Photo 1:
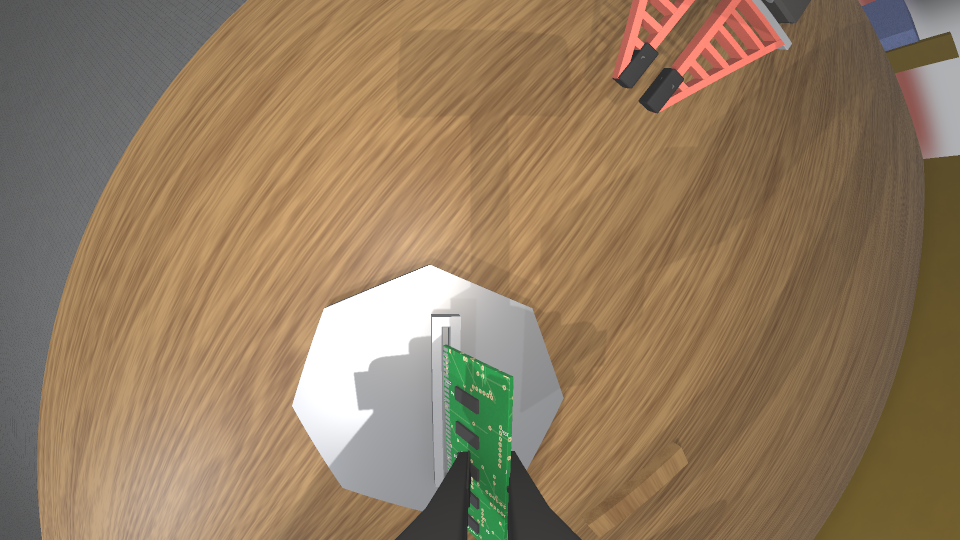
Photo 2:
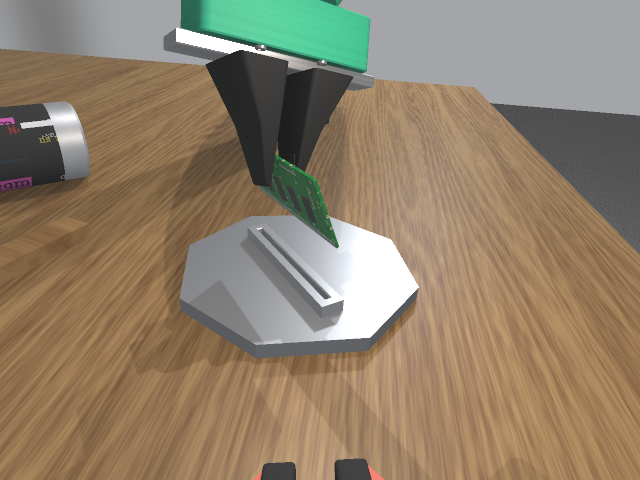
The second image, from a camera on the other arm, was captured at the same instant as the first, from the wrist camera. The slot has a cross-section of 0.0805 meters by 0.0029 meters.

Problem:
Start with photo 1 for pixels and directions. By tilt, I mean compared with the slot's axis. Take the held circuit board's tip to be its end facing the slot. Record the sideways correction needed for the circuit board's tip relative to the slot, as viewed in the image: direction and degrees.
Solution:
Right, 21°

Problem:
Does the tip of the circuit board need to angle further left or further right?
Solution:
Further right

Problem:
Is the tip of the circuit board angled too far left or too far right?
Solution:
Too far left

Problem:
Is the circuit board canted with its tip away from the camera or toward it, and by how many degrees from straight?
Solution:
Tip toward the camera, 5°

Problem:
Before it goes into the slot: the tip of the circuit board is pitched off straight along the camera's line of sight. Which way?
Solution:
Toward the lens

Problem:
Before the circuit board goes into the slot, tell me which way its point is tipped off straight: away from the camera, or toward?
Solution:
Toward

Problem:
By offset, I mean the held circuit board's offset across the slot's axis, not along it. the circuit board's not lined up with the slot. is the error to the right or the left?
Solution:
to the left

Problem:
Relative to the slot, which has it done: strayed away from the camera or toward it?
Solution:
toward

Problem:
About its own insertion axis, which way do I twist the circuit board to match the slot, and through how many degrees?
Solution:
Clockwise, through 2 degrees.
